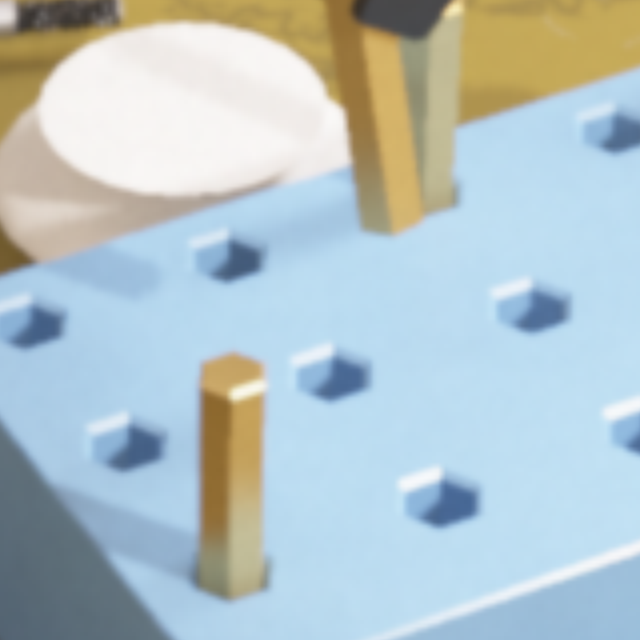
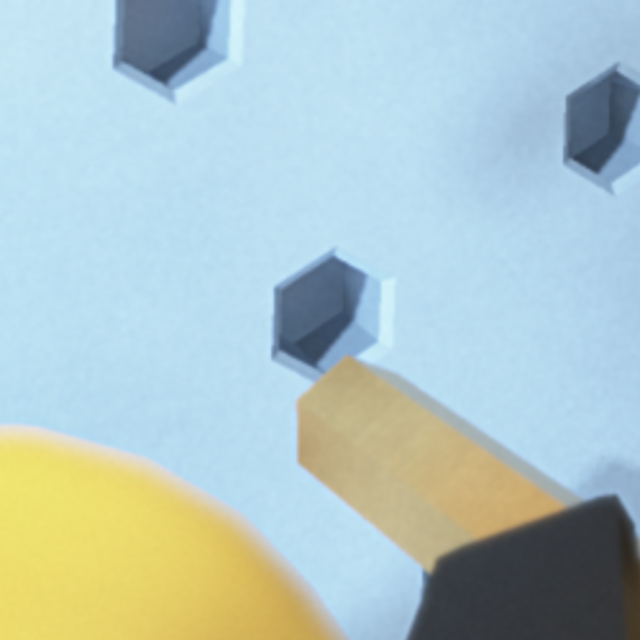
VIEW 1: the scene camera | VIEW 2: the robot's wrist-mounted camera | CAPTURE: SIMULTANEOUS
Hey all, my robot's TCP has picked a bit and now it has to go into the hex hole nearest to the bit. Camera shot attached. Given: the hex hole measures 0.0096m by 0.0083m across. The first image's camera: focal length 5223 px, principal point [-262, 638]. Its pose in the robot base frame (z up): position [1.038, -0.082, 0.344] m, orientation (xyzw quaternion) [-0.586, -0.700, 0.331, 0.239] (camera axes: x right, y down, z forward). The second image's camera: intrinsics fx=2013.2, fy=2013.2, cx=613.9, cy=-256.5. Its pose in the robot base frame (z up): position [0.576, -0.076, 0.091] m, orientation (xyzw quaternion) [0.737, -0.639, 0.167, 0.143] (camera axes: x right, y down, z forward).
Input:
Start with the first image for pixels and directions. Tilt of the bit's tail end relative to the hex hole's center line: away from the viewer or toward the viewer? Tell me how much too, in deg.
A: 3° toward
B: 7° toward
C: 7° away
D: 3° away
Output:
D

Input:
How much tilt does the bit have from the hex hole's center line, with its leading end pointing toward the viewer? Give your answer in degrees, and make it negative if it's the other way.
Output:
+3

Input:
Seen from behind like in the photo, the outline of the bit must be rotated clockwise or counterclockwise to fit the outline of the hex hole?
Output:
clockwise

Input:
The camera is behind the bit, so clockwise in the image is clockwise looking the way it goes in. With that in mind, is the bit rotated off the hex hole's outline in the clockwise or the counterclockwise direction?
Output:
It's rotated off in the counterclockwise direction.

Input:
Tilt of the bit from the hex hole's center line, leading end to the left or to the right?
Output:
right

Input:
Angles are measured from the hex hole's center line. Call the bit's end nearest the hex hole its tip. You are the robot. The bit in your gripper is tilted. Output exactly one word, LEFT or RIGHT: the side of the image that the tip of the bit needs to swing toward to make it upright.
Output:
LEFT
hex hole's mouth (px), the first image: [330, 373]
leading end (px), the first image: [391, 220]
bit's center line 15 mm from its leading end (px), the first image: [375, 116]
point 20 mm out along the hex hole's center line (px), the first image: [334, 244]
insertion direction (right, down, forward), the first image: [0.05, 0.74, 0.67]
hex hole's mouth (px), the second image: [334, 318]
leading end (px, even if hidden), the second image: [345, 415]
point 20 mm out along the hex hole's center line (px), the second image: [419, 390]
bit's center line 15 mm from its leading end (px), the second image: [454, 497]
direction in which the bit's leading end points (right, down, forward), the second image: [-0.56, -0.06, 0.83]
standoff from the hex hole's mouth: 24 mm
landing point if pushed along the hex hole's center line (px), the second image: [251, 324]
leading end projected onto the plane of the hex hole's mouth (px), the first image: [385, 374]

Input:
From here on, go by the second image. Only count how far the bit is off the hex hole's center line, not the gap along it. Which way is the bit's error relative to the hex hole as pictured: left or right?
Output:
Left

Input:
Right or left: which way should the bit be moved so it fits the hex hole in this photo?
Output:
right
